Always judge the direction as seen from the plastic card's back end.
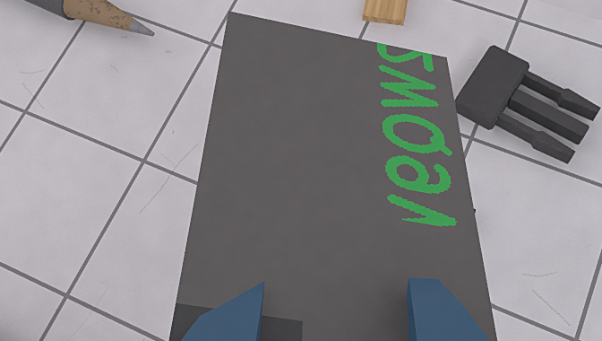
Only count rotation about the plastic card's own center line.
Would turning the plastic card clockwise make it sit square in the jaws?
no
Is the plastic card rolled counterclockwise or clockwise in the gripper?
clockwise
